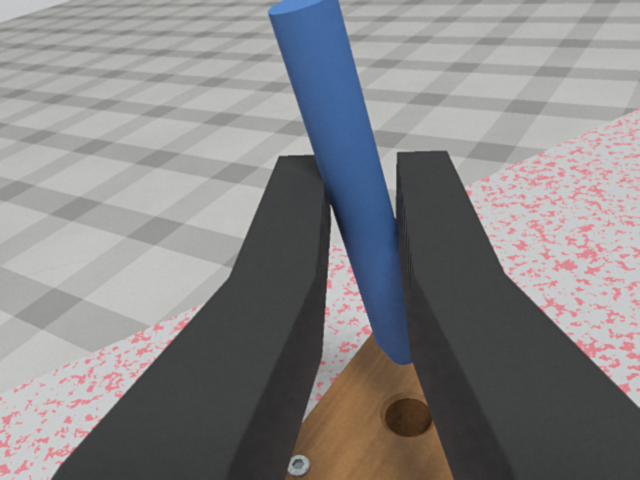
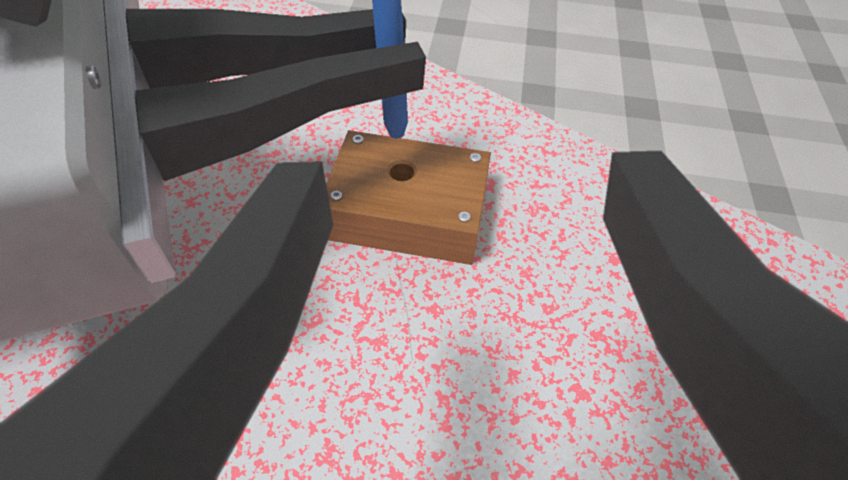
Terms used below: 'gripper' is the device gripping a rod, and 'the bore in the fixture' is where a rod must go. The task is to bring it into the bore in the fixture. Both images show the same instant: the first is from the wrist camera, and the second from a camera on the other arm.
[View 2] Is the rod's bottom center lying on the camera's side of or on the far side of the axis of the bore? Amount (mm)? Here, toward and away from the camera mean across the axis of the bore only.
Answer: 0.9 mm to the camera's side
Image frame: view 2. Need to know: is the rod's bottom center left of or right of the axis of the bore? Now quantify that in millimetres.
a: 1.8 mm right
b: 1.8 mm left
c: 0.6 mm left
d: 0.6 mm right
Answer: b
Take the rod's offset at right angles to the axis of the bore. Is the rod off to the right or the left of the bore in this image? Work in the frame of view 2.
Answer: The left
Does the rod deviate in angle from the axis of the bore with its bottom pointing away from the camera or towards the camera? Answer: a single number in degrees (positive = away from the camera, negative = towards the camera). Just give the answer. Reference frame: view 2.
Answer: -8
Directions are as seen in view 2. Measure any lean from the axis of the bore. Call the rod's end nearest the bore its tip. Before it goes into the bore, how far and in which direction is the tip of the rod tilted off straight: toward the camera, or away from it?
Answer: 8° toward the camera
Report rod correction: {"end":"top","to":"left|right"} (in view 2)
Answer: {"end":"top","to":"right"}
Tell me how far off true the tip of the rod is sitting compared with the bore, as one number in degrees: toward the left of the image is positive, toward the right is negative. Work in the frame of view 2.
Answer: -4°
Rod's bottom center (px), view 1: [405, 353]
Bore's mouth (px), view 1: [408, 413]
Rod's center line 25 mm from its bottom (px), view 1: [370, 235]
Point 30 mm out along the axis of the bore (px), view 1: [398, 290]
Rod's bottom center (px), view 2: [396, 134]
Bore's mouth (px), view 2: [402, 170]
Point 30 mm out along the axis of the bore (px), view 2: [402, 103]
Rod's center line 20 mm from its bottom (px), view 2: [392, 79]
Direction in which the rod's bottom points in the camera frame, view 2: [0.03, 0.71, 0.70]
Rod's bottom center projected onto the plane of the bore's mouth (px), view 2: [396, 172]
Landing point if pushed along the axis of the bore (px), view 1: [410, 422]
